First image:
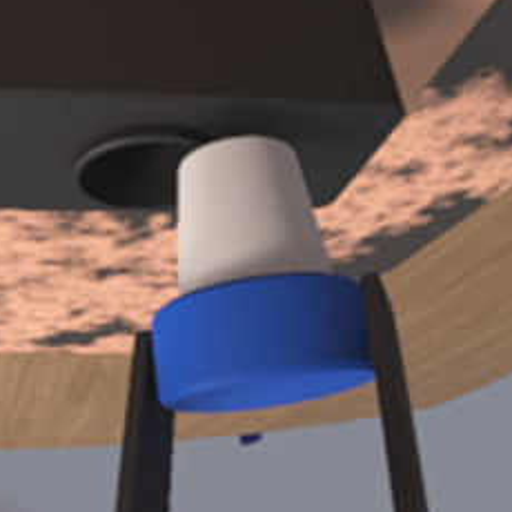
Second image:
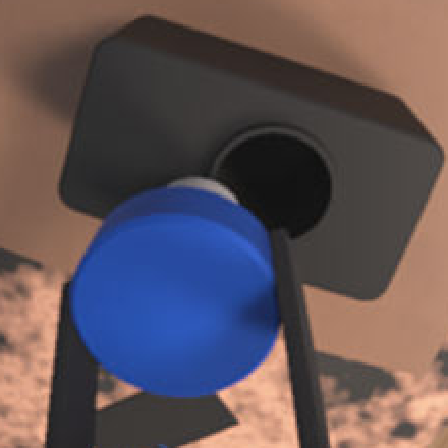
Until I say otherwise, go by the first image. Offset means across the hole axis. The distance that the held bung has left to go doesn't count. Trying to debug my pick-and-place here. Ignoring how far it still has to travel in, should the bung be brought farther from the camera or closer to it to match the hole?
Farther
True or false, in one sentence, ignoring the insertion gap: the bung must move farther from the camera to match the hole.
True, it must move farther from the camera.
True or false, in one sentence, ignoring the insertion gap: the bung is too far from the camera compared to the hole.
False, it is not too far from the camera.
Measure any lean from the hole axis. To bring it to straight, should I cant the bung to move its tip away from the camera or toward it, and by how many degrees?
Tip away from the camera, 2°
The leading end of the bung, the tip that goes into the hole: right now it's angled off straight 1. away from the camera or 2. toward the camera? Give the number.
2
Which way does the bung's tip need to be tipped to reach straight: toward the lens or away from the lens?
Away from the lens, by 2°.
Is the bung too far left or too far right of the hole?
right
